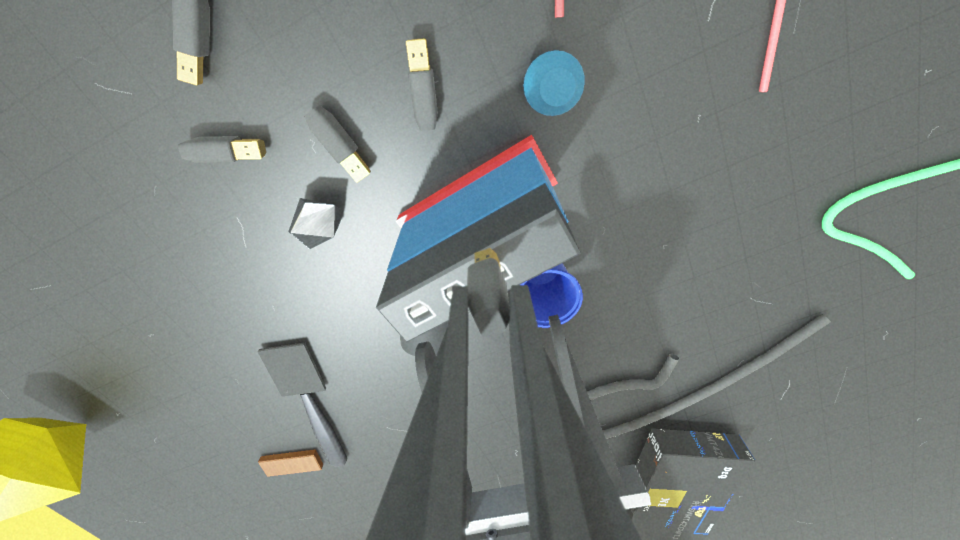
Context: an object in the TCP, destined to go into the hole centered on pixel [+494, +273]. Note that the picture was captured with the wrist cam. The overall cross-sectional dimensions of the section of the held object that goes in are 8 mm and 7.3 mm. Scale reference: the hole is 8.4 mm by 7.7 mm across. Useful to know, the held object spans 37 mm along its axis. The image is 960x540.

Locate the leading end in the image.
(486, 258)

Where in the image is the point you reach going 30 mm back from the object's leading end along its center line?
(488, 308)

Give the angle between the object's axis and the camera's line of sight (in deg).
28°

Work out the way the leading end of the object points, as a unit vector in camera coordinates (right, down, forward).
[-0.01, -0.49, 0.87]

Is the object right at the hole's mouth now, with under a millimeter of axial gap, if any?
Yes

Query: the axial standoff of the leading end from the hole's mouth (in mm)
0.2 mm

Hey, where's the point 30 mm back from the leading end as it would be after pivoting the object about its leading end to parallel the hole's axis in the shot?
(488, 309)

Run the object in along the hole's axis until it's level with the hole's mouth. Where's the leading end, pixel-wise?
(486, 258)

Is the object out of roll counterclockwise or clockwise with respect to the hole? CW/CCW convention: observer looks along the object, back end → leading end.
Clockwise

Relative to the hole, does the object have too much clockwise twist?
Yes.

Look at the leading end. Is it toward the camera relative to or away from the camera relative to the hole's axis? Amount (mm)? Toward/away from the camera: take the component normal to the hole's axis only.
Toward, 5.9 mm
